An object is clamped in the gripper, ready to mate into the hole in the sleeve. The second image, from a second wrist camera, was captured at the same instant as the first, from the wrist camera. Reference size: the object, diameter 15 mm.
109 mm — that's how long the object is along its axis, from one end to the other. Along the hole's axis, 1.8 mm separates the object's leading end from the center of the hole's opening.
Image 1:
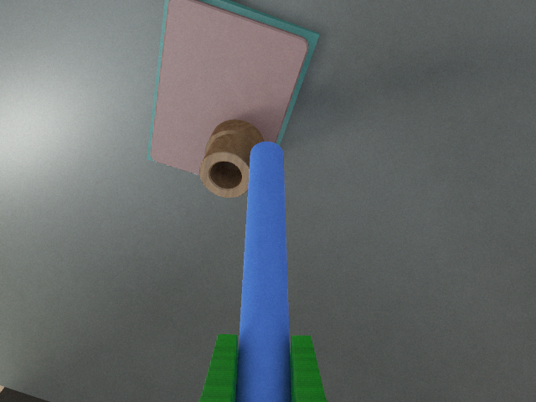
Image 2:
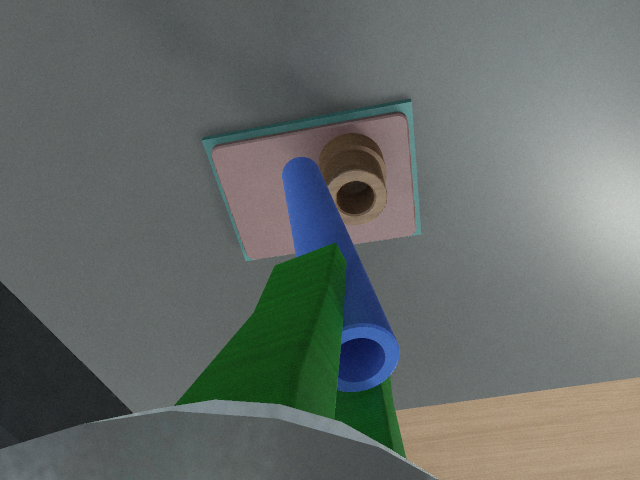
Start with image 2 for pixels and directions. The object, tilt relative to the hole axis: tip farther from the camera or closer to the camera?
Farther
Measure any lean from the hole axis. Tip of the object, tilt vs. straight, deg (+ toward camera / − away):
-10°
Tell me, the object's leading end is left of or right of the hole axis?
Left
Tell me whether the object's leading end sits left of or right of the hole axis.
Left
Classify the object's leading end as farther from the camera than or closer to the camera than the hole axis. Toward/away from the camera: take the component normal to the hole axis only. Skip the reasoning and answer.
Closer
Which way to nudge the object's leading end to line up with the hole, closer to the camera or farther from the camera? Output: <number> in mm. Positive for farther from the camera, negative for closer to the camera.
+12.4
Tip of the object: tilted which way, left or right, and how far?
8° to the left
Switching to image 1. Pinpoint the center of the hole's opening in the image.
x=225, y=176
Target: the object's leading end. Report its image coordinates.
x=266, y=154
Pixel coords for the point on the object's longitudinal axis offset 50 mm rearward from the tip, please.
x=265, y=245
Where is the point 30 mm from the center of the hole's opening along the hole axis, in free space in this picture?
x=211, y=214
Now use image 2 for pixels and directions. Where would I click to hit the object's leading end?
x=301, y=175
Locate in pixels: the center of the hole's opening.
x=355, y=198
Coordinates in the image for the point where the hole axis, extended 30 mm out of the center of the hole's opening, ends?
x=361, y=242
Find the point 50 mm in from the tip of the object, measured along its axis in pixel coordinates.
x=316, y=226
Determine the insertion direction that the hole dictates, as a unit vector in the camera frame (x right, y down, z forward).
[0.00, -0.58, 0.81]
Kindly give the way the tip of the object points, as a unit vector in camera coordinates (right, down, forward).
[-0.13, -0.42, 0.90]
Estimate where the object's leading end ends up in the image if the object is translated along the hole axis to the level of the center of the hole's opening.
x=301, y=173
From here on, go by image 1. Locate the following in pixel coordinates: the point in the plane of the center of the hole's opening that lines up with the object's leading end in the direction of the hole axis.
x=267, y=152
